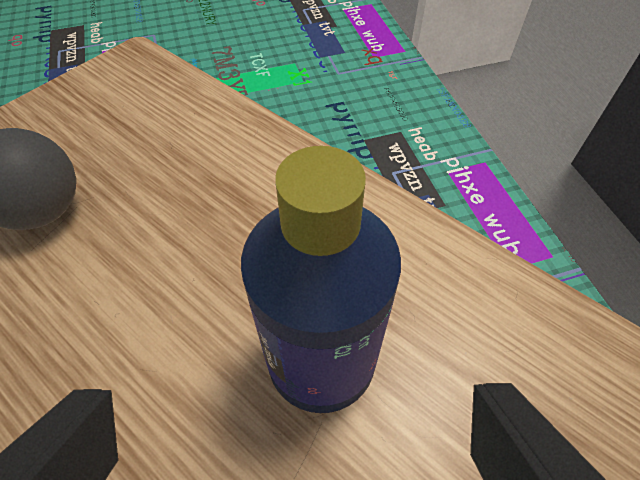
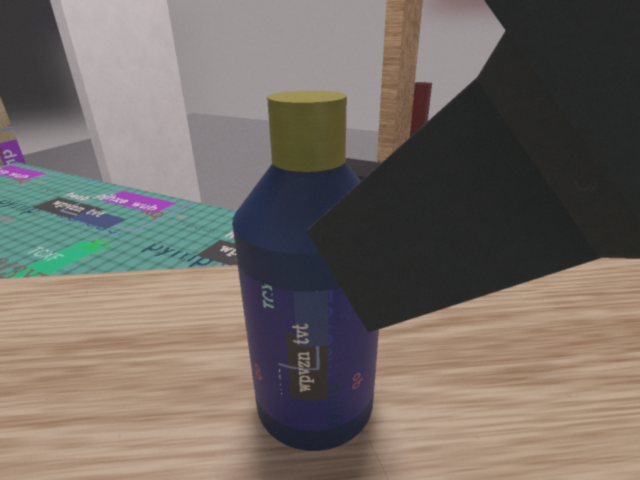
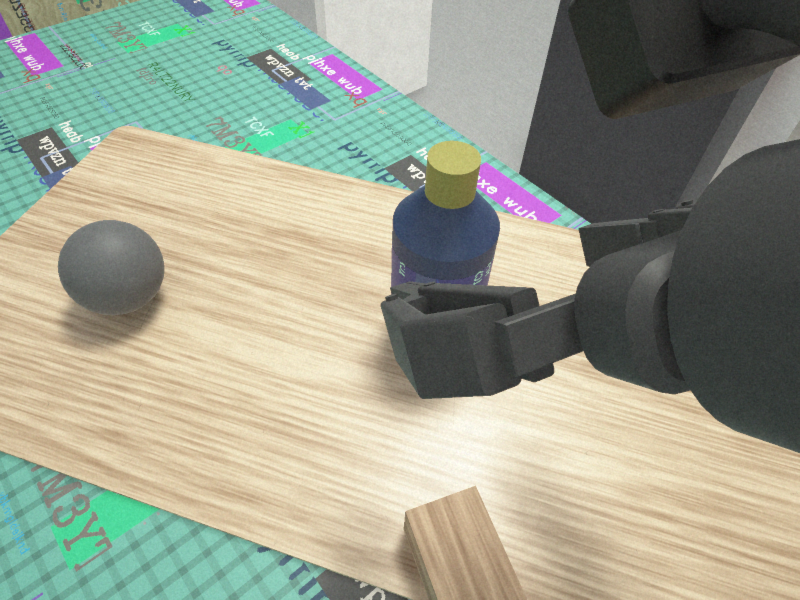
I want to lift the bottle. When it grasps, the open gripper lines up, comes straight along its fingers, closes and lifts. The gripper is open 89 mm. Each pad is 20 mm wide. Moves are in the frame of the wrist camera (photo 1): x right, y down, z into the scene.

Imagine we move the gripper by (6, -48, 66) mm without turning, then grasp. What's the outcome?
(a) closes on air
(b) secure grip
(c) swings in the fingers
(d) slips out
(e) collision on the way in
b

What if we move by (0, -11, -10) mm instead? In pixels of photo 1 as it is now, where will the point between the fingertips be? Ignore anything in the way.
(291, 392)

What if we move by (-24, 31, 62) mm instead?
(241, 437)

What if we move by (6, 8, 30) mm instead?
(319, 410)

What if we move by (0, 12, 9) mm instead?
(295, 453)

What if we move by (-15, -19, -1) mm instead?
(231, 346)

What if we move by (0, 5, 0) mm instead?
(293, 442)

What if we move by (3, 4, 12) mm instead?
(306, 418)

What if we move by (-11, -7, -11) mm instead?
(244, 412)
